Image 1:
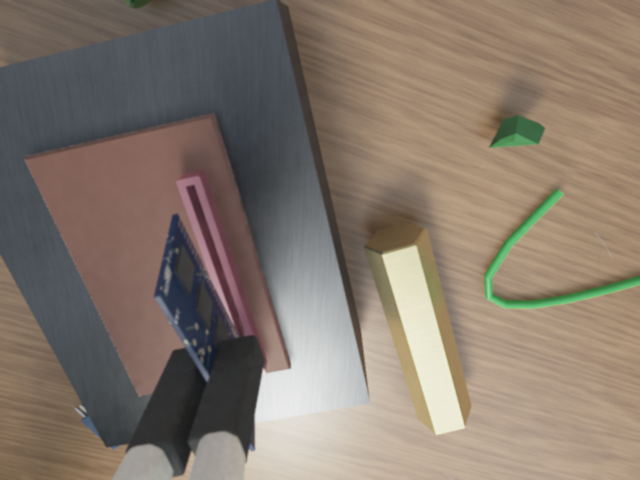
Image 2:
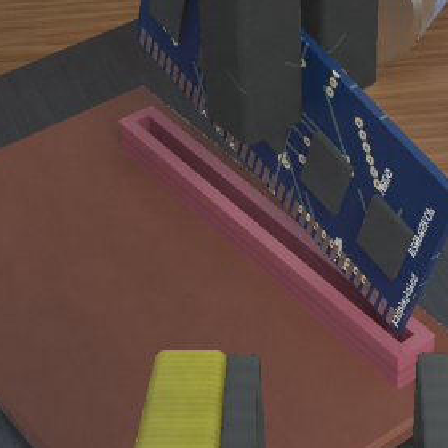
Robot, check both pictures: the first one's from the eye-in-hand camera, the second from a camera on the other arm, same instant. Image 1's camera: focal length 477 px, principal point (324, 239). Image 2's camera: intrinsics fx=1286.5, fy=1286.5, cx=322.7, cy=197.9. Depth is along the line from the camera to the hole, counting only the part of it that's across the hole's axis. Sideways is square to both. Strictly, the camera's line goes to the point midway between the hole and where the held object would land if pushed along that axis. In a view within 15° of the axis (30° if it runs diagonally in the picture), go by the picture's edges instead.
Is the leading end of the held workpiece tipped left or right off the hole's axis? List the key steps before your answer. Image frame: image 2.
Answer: Leading end at (260, 174)
10 mm back along its center line: (271, 134)
If it were straight, that would be at (258, 126)
The difference has a component of 12.9 px right
At about 6.25 px/mm, that's 12.9 / 6.25 = 2.1 mm
Its tail end leans asin(2.1 / 10) = 12° that way, so its leading end points left
Final answer: Left
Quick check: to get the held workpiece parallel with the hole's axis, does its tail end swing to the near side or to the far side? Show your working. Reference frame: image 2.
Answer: Leading end at (260, 174)
10 mm back along its center line: (271, 134)
If it were straight, that would be at (258, 126)
The difference has a component of 6.5 px to the near side
At about 3.78 px/mm, that's 6.5 / 3.78 = 1.7 mm
Its tail end leans asin(1.7 / 10) = 10° that way, so its leading end points to the far side
Final answer: Far side
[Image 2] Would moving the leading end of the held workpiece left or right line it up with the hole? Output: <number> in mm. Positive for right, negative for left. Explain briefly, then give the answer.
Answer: Leading end at (260, 174), hole at (261, 217)
Gap along the axis ≈ 9.6 mm
Pushed straight in, it lands at (262, 218)
Its miss has a component of 1.1 px right
Scale that way ≈ 5.87 px/mm
Offset = 1.1 / 5.87 = 0.2 mm
Final answer: -0.2
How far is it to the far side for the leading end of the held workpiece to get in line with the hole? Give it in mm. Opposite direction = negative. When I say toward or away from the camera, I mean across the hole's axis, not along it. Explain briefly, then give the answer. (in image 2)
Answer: Image 2: leading end at (260, 174), hole at (261, 217)
Image 1: leading end at (219, 301), hole at (224, 286)
Let g be the gap along the axis, d the offset away from image 2's camera, and s the offset to the right in image 2
s ≈ 0.2 mm
In image 2 it looks 7.1 mm out along the axis: 0.75 g + 0.66 d = 7.1
In image 1 it looks 5.1 mm out along the axis: 0.52 g - 0.85 d + 0.01 s = 5.1
Solving: g = 9.6 mm, d = -0.1 mm
Final answer: +0.1
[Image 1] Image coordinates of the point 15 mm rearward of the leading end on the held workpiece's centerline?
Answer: (217, 337)
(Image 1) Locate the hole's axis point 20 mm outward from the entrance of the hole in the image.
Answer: (212, 318)
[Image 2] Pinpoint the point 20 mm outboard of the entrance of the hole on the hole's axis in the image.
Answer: (257, 123)
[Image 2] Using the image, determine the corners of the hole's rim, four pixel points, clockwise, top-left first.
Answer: (136, 122), (149, 116), (413, 333), (399, 342)
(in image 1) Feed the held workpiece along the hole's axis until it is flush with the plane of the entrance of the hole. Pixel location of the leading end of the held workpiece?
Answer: (225, 286)
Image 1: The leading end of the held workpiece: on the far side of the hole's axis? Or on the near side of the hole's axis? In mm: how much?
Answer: 0.2 mm to the far side
